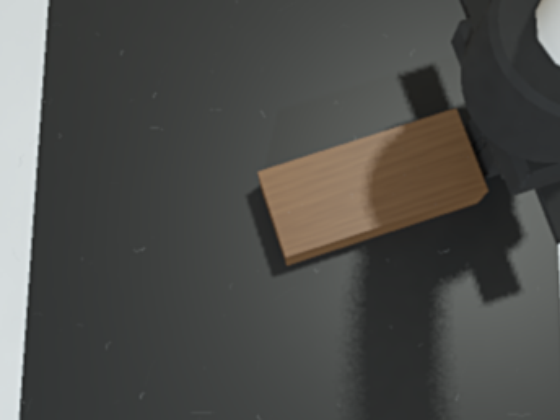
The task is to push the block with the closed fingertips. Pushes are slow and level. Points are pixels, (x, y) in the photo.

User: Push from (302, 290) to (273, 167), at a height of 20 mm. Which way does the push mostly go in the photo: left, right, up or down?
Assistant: up

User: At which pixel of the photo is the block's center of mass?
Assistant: (370, 187)

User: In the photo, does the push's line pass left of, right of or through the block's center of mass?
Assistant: Left of it

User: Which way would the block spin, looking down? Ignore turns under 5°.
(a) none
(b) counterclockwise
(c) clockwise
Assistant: c
